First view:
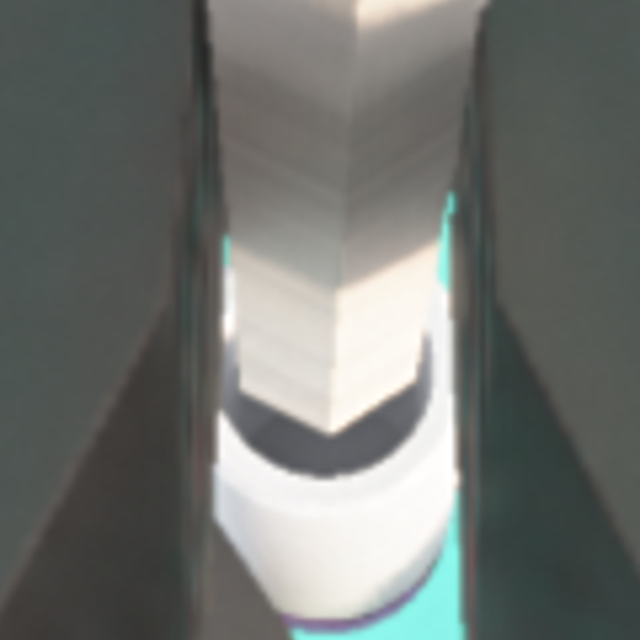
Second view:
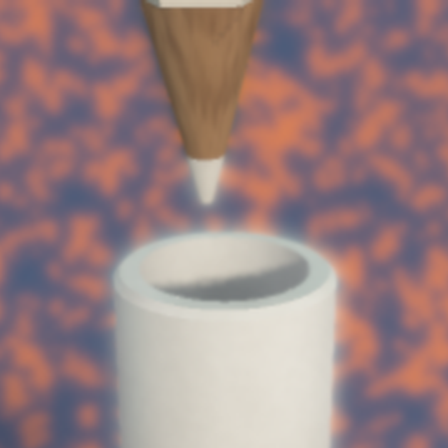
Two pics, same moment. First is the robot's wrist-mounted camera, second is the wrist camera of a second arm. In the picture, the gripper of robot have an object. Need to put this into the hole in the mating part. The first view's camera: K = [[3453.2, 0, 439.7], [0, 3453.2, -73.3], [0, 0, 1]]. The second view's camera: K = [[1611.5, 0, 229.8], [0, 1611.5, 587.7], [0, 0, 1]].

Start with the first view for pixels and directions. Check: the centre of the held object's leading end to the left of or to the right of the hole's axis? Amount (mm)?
left, 0.1 mm
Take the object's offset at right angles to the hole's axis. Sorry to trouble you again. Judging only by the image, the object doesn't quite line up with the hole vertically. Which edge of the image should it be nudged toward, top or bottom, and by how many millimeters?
Top, 1.4 mm
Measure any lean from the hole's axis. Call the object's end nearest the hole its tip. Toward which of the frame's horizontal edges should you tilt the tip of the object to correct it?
Toward the bottom edge
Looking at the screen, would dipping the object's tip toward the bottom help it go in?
Yes
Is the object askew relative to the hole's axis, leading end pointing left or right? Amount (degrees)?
left, 1°
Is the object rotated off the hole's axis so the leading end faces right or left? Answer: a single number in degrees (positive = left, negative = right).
1
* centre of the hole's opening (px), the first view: (325, 369)
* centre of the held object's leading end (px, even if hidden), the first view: (322, 384)
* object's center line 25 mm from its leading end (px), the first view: (328, 247)
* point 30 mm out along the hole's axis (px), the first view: (320, 156)
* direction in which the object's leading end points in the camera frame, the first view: [-0.04, 0.30, 0.95]
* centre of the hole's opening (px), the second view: (224, 267)
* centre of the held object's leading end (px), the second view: (206, 203)
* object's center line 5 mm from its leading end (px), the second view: (204, 102)
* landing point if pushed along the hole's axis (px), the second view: (207, 276)
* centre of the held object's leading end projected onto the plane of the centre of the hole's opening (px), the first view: (322, 405)
